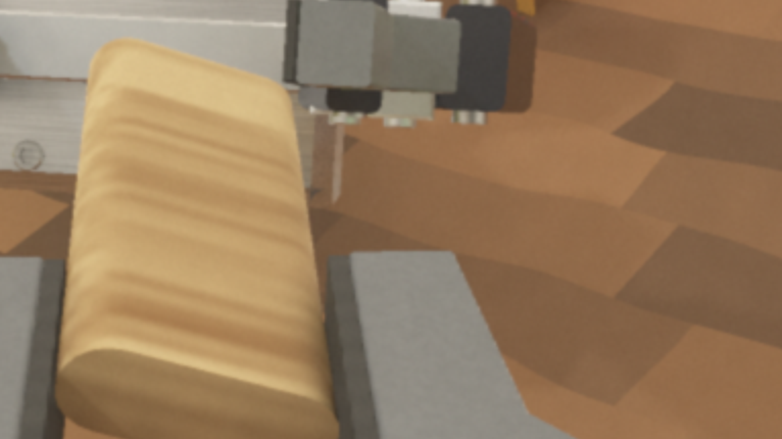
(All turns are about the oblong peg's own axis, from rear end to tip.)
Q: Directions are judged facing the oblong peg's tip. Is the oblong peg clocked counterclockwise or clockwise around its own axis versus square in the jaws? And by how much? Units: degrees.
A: Counterclockwise, 19.5 degrees
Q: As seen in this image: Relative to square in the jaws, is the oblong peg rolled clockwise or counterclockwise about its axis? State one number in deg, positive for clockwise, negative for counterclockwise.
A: 19.5
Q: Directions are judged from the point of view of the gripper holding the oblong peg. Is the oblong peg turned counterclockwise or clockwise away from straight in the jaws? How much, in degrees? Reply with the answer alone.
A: Clockwise, 19.5 degrees
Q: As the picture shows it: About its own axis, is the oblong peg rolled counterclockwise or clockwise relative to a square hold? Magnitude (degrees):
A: Clockwise, 19.5 degrees
